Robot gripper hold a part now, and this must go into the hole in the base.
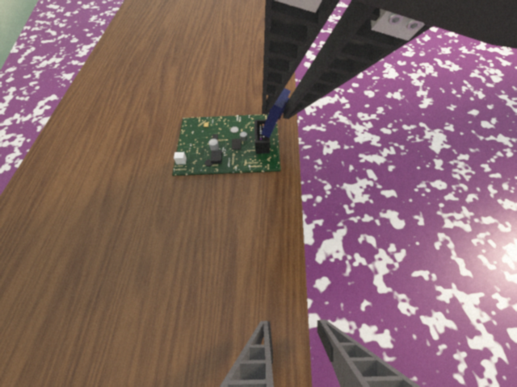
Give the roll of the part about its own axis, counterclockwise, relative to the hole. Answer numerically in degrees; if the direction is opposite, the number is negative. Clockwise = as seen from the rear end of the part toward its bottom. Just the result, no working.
-21

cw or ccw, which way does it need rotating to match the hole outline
ccw

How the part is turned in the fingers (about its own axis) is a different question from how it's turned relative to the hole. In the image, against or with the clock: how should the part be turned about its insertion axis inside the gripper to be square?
against the clock

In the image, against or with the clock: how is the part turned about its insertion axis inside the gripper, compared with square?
with the clock

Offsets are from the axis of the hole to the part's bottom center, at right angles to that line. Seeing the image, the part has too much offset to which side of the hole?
The right

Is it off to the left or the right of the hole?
right

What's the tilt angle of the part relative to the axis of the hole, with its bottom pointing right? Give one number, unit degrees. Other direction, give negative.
-18

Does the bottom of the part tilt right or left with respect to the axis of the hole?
left

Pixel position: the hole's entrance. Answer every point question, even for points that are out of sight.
[262, 130]

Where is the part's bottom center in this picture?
[269, 128]

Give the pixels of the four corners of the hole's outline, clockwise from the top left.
[256, 121], [266, 120], [267, 140], [257, 140]

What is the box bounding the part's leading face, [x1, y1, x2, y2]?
[260, 118, 277, 138]

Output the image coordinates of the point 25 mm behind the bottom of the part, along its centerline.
[280, 100]

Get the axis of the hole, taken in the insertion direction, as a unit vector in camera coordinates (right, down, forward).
[0.03, 0.56, 0.83]

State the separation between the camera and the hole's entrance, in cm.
21.4 cm

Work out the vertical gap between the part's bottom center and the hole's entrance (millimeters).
2 mm

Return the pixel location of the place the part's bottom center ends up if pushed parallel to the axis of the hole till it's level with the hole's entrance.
[269, 130]
